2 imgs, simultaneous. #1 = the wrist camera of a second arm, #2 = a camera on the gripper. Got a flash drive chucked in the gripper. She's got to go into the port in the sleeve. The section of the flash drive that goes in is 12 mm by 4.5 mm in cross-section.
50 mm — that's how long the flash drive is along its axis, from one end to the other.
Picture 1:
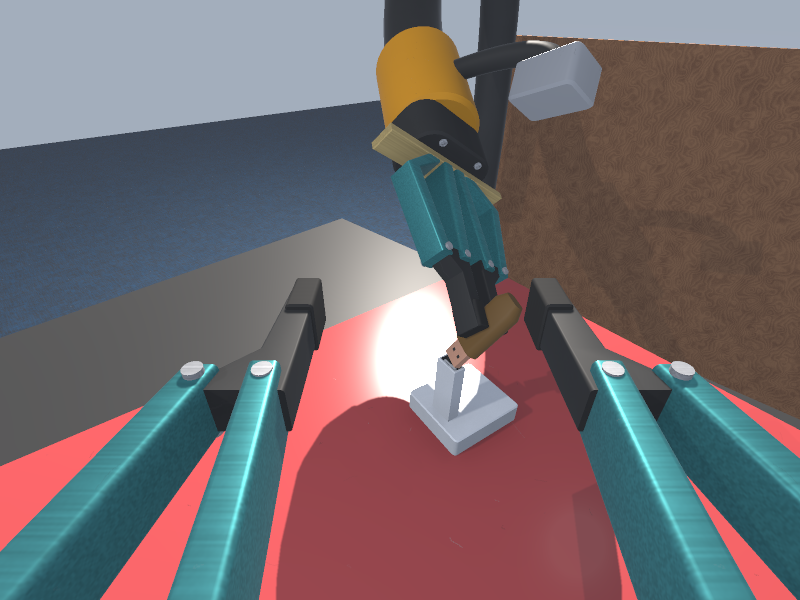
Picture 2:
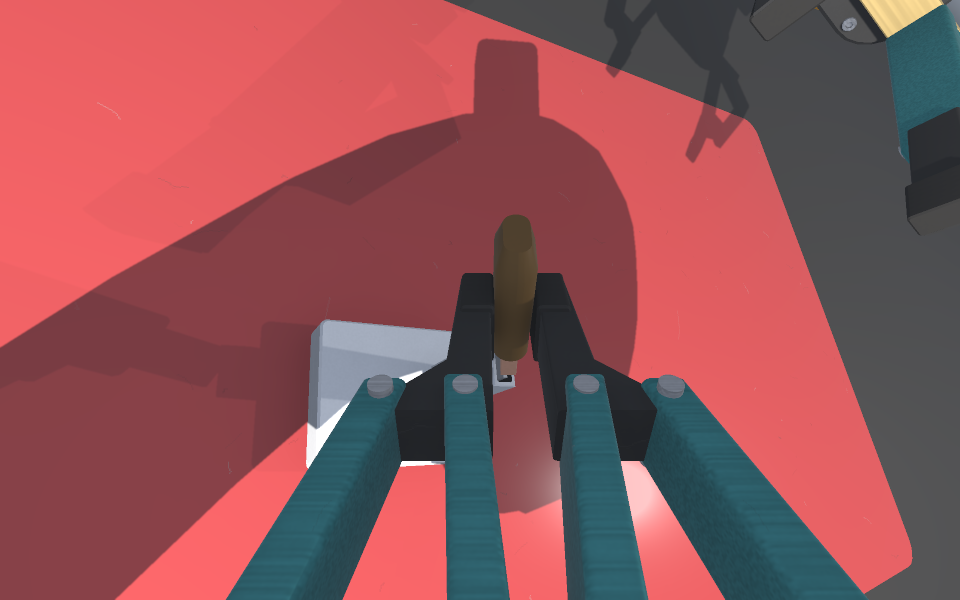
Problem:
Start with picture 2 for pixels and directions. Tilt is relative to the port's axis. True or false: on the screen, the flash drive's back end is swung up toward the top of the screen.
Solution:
True
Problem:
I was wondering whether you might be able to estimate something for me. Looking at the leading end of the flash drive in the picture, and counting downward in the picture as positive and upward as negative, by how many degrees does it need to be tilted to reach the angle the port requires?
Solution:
-29°
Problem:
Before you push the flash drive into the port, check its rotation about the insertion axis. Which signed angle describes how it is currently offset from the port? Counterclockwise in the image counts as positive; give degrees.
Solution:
-10°
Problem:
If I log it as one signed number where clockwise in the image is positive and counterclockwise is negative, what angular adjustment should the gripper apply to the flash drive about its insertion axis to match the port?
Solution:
-10°
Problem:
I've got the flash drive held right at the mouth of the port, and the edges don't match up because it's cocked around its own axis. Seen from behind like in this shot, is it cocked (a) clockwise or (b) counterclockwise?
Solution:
a
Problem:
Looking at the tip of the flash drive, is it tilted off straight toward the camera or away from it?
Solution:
Away
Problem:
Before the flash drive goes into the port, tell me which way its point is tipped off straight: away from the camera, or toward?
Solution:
Away
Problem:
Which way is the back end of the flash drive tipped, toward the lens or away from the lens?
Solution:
Toward the lens
